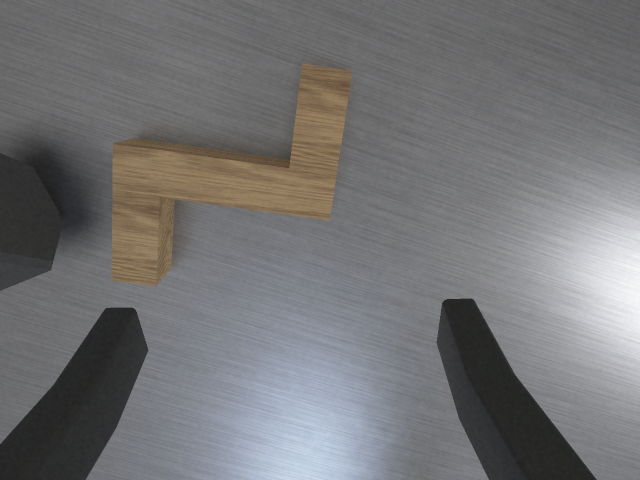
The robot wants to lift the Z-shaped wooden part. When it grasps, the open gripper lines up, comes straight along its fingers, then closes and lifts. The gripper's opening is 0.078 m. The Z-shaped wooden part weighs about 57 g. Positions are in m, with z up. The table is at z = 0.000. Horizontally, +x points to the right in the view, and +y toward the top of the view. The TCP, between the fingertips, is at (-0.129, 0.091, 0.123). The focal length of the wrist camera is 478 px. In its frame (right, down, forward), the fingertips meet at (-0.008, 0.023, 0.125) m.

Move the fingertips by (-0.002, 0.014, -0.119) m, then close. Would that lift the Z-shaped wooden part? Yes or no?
No

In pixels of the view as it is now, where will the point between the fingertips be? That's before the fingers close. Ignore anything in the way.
(300, 185)

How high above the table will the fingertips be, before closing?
0.005 m
